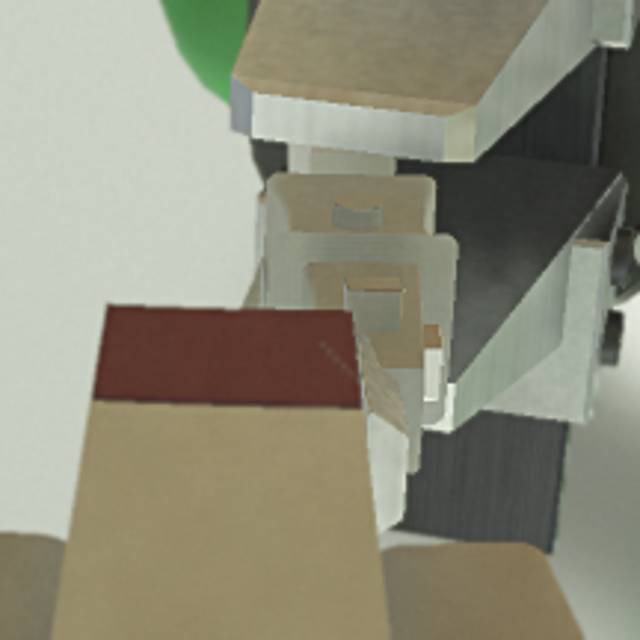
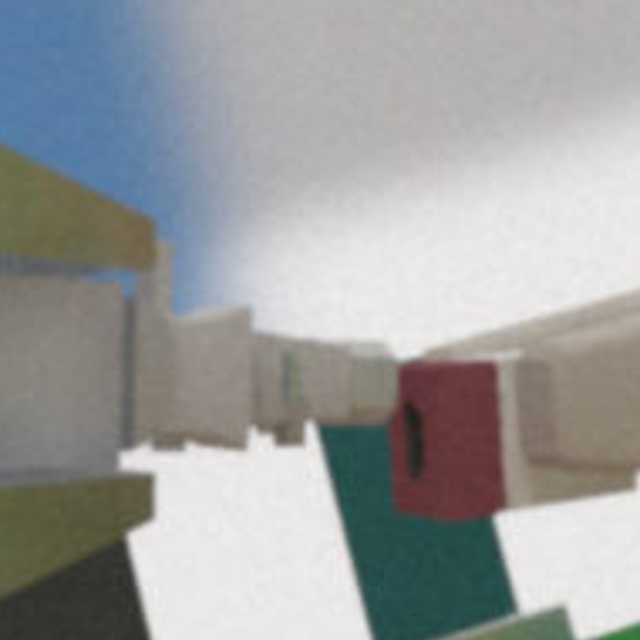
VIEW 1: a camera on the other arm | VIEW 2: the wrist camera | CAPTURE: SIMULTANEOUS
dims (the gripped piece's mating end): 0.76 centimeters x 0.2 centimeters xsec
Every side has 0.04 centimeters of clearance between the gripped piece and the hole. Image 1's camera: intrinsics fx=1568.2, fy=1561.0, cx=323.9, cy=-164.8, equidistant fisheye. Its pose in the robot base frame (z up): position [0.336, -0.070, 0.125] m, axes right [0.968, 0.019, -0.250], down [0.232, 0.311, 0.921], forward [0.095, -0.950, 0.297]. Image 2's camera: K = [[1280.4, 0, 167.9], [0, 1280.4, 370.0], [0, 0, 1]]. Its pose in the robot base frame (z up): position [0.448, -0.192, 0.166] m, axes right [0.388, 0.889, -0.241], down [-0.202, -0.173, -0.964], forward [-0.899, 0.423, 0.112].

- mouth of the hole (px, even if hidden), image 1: (225, 457)
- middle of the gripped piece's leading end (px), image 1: (385, 479)
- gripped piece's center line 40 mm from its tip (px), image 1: (335, 195)
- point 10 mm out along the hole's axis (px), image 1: (228, 332)
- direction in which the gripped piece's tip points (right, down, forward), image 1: [0.05, 0.12, -0.99]
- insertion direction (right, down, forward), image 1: [0.04, 0.23, -0.97]
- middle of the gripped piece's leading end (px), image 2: (390, 382)
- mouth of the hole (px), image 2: (414, 441)
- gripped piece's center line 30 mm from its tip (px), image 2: (76, 373)
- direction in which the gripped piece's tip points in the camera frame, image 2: [0.91, 0.03, 0.41]
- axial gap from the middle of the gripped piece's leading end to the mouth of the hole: 7 mm
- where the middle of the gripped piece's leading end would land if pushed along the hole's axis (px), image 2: (457, 375)
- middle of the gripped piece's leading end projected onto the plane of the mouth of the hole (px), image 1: (398, 577)
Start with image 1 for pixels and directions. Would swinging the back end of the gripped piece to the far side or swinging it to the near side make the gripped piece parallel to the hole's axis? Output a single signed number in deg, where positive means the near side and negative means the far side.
6
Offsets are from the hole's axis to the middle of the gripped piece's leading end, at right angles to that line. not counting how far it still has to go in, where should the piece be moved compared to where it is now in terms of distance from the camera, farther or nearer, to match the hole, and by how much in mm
nearer, 7 mm
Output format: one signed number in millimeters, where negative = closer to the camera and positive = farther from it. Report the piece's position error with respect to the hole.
7
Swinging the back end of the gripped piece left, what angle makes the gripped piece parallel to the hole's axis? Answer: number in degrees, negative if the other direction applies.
-1
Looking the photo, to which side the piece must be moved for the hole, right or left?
Left
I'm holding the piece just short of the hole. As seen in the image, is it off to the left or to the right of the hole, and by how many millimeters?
To the right, 7 mm
